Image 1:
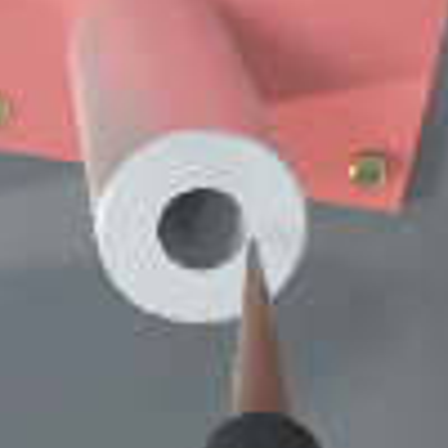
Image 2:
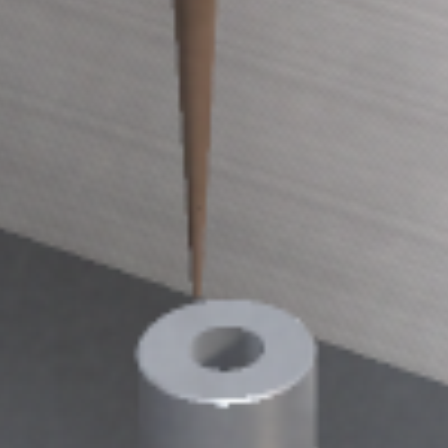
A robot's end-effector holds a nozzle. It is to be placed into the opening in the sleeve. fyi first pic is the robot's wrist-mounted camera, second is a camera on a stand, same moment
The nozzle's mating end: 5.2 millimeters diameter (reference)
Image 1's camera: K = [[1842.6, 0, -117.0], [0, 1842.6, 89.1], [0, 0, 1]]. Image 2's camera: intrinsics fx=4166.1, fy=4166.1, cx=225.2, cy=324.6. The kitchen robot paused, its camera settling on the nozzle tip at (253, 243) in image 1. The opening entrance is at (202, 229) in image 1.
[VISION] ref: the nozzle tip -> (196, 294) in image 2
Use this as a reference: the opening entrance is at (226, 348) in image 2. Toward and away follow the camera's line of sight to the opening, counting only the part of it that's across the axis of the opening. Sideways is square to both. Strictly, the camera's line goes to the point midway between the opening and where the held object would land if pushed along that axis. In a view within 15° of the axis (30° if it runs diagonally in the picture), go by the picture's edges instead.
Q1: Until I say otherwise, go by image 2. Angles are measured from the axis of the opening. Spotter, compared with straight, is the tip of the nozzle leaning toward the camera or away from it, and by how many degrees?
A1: Away from the camera, 8°

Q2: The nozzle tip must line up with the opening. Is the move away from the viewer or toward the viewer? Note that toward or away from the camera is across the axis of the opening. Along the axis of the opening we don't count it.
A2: toward

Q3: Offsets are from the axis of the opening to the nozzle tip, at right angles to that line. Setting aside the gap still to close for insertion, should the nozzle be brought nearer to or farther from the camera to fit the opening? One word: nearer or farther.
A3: nearer

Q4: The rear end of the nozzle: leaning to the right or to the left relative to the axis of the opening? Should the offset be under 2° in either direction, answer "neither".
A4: neither

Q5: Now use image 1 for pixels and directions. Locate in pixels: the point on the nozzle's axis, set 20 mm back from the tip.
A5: (256, 318)

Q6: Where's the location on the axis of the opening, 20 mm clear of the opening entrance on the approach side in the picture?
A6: (229, 316)

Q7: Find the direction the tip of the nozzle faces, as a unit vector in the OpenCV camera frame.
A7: [0.18, -0.24, 0.95]

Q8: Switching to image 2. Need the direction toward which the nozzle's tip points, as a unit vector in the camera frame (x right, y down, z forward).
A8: [0.00, 0.72, 0.69]

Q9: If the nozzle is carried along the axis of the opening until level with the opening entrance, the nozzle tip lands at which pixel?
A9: (198, 335)

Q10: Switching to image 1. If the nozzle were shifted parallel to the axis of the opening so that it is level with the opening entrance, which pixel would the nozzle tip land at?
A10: (245, 220)

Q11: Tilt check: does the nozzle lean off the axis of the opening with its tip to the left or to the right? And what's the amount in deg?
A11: 6° right
